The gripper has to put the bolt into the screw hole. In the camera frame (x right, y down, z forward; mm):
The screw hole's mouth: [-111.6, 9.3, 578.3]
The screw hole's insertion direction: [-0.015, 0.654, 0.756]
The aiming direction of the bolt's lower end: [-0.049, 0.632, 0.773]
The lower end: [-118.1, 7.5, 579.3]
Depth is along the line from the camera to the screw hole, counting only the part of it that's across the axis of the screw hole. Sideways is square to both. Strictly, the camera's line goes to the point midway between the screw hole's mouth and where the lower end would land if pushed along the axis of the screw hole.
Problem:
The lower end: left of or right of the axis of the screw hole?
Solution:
Left
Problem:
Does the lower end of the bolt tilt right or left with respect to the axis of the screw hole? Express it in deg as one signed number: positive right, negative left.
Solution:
-1
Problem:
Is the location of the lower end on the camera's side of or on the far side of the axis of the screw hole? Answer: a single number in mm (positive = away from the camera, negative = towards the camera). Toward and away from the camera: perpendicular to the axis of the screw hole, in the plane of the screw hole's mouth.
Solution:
4
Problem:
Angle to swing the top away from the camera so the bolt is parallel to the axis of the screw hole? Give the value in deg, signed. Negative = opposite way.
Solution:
2
